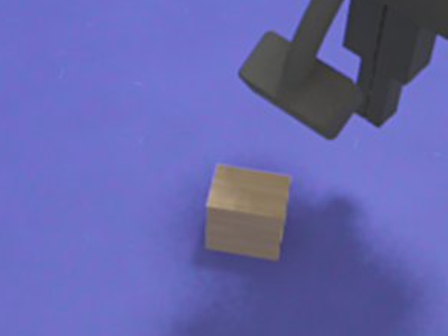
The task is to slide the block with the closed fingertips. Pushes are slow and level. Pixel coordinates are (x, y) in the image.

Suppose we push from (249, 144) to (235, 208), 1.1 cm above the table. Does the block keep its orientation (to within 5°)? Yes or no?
No
